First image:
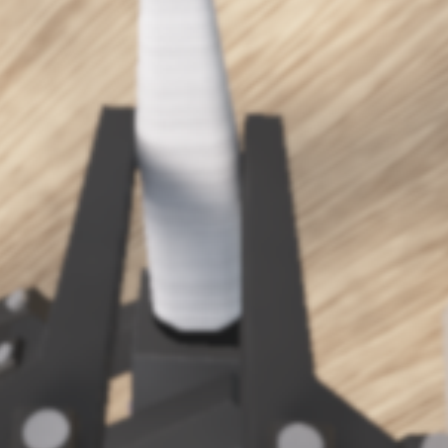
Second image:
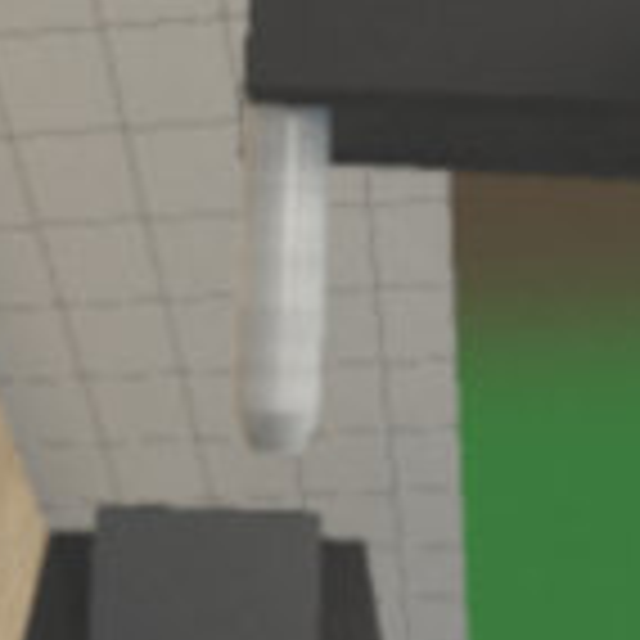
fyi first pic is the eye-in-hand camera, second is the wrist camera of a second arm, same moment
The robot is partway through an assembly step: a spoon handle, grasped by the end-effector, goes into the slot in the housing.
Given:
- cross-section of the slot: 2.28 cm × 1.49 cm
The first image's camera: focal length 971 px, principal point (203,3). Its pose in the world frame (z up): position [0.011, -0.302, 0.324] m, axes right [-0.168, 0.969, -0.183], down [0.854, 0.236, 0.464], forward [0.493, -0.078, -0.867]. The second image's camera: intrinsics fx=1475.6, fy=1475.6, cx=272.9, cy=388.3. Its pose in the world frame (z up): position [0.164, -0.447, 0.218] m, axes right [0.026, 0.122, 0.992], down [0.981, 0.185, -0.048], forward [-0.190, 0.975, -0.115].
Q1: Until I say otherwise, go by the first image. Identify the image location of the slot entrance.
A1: (213,312)

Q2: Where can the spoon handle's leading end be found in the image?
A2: (200,317)

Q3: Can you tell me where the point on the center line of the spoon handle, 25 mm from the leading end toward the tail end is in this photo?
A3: (193,215)

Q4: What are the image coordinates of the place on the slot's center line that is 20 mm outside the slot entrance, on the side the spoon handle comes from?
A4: (219,236)

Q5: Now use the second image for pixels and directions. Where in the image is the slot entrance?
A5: (208,507)

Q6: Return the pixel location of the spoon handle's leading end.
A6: (273,449)

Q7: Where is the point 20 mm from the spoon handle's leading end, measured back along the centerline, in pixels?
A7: (280,247)

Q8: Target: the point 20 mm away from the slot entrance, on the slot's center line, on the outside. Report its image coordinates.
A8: (216,309)

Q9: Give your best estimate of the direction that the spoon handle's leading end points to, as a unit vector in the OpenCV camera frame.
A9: [-0.04, 1.00, 0.02]

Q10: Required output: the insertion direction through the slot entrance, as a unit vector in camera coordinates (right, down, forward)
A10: [-0.03, 1.00, -0.08]

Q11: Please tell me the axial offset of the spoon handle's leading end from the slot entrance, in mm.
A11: 6.0 mm

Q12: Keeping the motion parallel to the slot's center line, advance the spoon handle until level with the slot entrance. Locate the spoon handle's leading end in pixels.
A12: (271,510)

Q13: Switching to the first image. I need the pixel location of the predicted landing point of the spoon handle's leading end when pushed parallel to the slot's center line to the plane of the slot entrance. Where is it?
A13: (199,339)

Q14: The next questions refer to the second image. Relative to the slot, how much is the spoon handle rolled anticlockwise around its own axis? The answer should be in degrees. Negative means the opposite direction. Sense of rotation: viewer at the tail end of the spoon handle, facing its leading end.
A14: 0.0

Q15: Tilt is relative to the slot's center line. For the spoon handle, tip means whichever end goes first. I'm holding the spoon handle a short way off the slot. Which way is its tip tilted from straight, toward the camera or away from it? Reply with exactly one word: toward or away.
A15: away

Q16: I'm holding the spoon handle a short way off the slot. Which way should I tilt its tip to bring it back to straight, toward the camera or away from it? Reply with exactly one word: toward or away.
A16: toward

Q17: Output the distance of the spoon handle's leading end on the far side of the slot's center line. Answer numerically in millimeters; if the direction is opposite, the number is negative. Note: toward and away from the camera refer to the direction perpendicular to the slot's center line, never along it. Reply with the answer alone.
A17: -2.3

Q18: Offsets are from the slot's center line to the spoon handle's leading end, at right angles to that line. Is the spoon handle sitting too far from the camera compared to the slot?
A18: No
